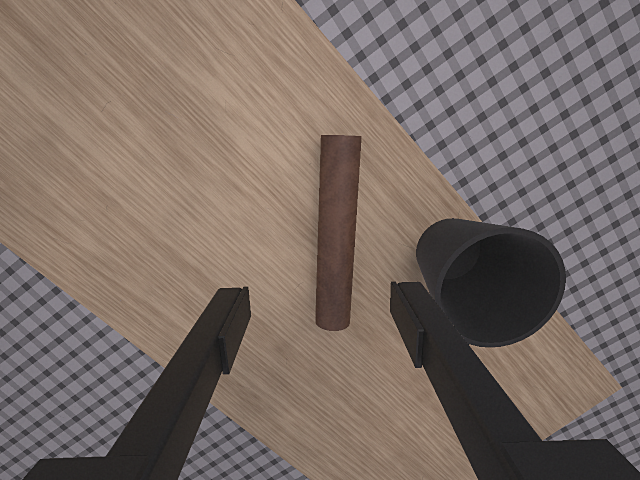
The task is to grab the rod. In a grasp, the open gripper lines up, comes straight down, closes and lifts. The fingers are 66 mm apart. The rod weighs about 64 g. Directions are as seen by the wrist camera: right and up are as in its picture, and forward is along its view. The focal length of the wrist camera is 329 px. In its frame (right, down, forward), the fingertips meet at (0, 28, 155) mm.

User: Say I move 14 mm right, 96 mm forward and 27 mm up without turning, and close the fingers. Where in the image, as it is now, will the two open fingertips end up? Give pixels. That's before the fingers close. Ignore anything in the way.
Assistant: (295, 241) and (382, 239)

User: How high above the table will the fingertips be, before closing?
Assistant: 26 mm

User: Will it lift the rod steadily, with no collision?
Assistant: No

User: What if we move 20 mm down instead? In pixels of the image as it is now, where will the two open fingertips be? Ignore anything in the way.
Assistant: (250, 343) and (390, 339)

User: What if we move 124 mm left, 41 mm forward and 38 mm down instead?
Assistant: (57, 352) and (167, 348)
